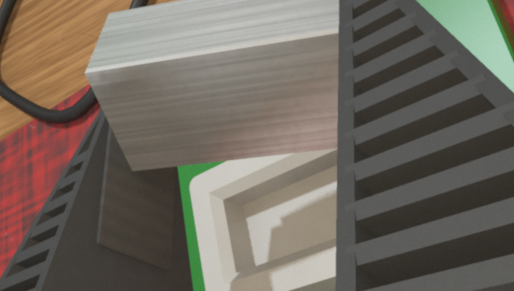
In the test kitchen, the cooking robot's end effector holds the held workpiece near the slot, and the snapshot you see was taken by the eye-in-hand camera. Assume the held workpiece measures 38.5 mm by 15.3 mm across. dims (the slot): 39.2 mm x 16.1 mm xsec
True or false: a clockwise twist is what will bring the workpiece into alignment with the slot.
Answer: False
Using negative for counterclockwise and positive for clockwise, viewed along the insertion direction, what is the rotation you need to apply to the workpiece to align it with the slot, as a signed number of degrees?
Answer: -3°
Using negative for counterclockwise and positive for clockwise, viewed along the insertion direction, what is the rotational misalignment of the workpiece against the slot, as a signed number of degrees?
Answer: +3°
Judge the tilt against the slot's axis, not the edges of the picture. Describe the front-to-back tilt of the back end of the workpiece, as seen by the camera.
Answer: Leaning toward the camera
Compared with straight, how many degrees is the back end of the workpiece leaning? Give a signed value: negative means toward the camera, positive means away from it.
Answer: -6°
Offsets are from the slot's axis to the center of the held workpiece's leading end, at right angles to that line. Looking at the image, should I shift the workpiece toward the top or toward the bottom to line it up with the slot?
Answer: Shift it toward the bottom of the image.
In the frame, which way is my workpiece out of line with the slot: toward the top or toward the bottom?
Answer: top
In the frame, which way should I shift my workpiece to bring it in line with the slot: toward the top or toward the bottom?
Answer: bottom
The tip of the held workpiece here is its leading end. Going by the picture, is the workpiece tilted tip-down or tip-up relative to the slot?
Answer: tip-down
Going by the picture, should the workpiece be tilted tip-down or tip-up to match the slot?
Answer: tip-up
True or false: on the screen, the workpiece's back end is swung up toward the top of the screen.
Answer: True
